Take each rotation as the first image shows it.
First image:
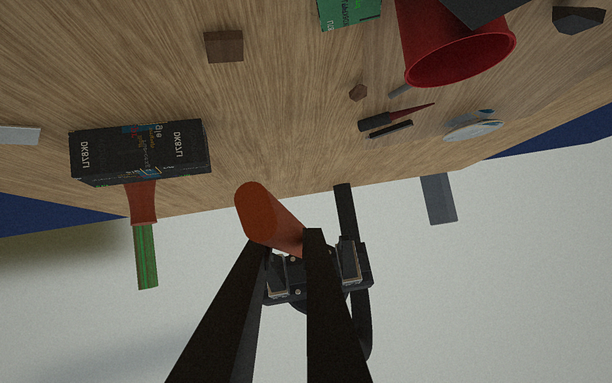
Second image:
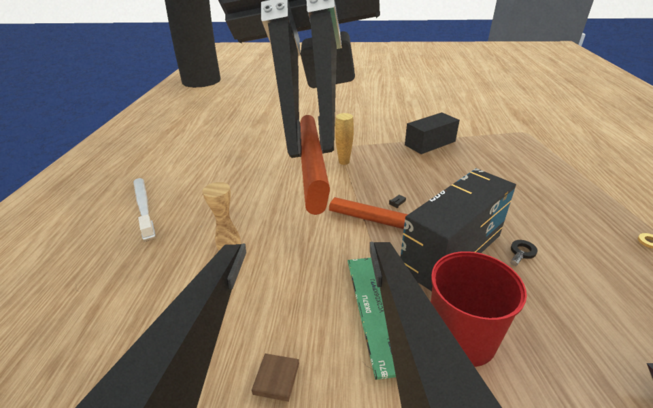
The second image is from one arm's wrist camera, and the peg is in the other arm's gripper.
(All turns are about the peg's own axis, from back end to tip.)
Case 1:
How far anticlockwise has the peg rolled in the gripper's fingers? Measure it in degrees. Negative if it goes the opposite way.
+21
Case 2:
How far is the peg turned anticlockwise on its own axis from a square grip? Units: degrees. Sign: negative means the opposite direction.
+21
